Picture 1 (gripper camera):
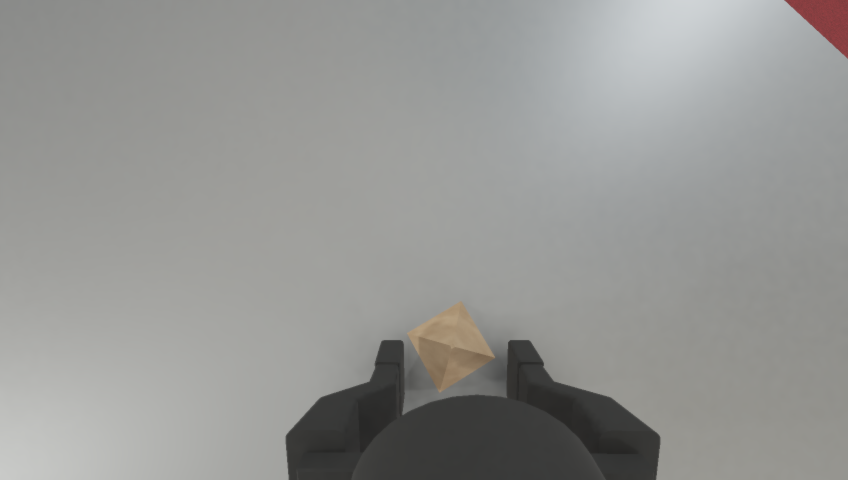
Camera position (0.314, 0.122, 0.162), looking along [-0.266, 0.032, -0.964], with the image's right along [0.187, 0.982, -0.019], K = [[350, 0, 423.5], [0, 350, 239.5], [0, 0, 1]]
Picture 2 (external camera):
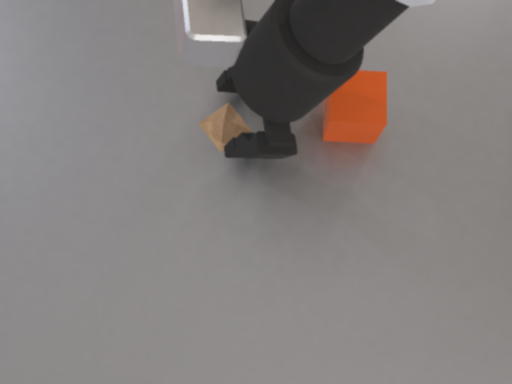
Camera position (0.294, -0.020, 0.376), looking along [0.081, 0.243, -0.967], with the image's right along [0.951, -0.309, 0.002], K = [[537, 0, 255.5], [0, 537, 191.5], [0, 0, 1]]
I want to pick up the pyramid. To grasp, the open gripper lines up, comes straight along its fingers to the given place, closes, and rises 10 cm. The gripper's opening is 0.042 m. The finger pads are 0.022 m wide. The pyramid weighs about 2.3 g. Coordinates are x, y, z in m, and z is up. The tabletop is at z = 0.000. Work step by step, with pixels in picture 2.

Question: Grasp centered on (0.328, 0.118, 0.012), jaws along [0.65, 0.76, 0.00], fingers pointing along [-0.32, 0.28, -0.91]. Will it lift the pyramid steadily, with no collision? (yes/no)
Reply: Open fingertips: (228, 156) and (251, 105)
Their height above the table: 0.012 m
Way in: clear.
Between the pads: nothing. They close 0.005 m short of it.
Answer: no
